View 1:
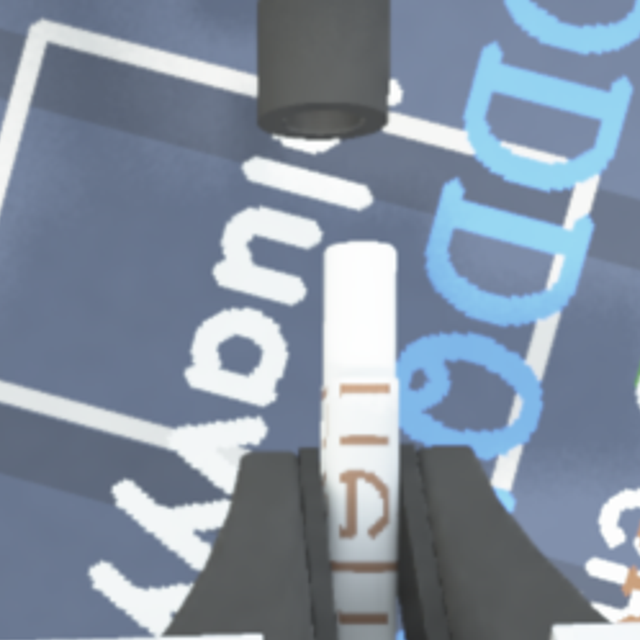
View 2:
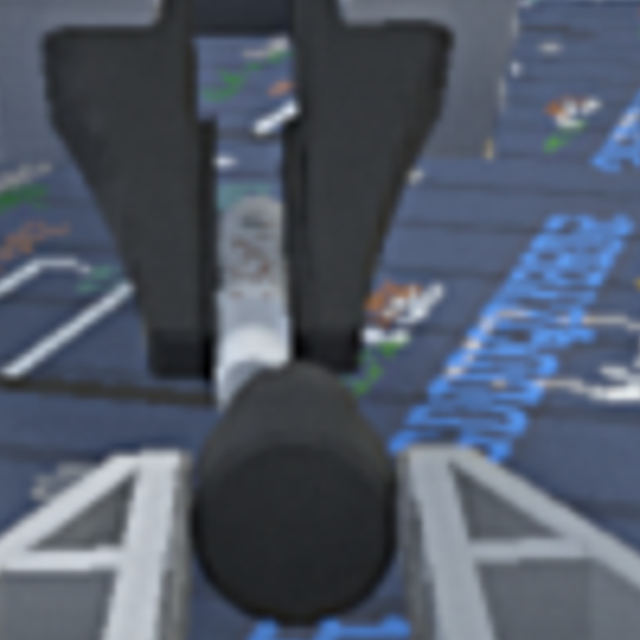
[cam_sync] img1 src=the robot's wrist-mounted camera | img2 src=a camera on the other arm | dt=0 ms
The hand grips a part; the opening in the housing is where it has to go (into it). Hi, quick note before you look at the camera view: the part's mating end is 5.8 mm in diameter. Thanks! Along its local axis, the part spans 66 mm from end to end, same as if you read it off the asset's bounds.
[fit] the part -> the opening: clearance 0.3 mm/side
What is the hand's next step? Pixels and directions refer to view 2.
Move the part 3.1 mm right. Then push it straight in.
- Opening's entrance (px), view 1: (323, 122)
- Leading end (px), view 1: (360, 249)
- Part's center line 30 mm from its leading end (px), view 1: (357, 611)
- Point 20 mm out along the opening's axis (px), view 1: (320, 365)
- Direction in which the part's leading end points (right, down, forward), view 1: [0.00, -1.00, -0.03]
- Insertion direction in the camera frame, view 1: [0.01, -1.00, -0.03]
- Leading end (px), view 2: (252, 391)
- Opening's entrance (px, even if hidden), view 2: (292, 430)
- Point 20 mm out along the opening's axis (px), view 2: (290, 364)
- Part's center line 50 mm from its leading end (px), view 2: (256, 262)
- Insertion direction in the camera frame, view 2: [-0.02, 0.20, -0.98]
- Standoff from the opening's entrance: 10.5 mm
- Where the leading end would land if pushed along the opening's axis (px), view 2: (251, 427)
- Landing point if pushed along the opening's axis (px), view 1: (361, 121)
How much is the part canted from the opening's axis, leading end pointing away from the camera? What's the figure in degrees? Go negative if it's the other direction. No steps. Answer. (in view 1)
+0.1
